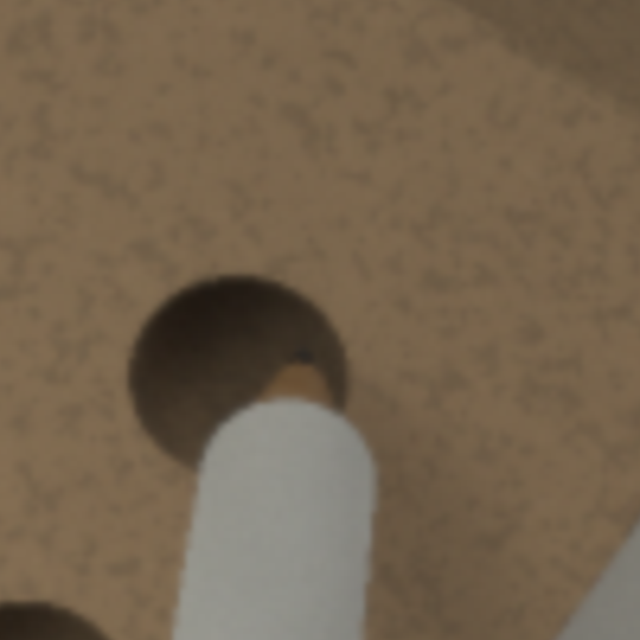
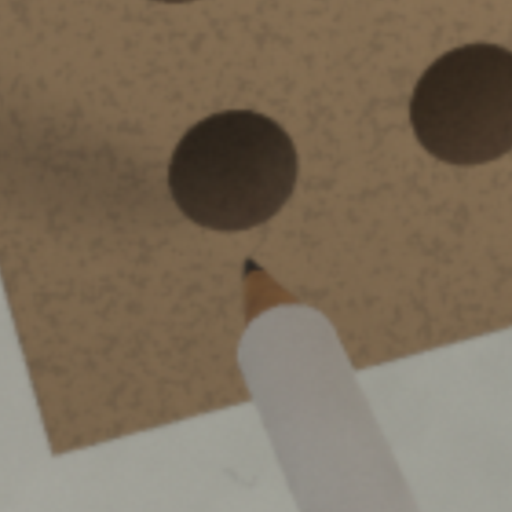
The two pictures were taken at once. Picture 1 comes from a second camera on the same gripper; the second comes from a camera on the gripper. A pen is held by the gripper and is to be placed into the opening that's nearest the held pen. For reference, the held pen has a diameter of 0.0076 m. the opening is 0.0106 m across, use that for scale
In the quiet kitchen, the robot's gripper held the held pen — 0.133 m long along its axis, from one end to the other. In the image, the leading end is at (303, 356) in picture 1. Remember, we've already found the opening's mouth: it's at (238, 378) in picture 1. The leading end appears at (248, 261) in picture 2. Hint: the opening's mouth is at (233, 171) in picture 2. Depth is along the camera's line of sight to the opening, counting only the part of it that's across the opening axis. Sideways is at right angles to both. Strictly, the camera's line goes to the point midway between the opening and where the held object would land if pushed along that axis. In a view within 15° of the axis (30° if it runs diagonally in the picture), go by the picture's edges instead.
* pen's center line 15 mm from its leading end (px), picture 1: (287, 478)
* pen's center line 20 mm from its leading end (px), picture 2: (300, 379)
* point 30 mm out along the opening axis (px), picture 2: (311, 341)
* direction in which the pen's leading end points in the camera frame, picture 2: [-0.22, -0.53, 0.82]
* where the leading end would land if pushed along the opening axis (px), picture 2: (233, 228)
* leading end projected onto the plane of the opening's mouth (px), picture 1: (309, 309)
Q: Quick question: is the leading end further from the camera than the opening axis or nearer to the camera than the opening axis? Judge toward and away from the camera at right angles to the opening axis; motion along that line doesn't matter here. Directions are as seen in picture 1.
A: nearer
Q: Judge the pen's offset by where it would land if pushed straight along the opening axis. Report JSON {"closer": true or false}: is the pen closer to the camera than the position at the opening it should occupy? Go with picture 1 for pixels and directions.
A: {"closer": true}
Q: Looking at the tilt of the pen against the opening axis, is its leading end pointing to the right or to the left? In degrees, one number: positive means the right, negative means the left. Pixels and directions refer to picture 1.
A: 0
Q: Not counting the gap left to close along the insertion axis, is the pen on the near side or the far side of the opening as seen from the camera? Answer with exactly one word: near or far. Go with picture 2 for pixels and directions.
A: far
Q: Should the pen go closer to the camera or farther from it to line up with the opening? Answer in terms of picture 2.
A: Closer
